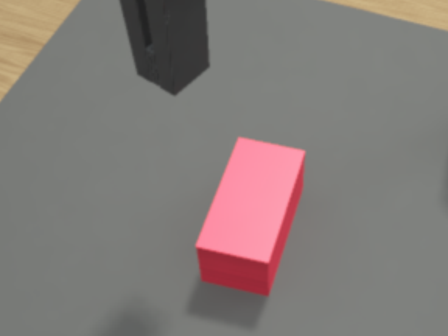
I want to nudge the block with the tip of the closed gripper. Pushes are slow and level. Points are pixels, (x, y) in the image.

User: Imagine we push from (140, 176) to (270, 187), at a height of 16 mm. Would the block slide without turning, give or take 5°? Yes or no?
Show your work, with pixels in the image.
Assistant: In the image, it goes mostly right.
The center of mass is at (253, 215).
The push's line passes above the center of mass.
Pushing right, above the center of mass, turns it clockwise.
Answer: No
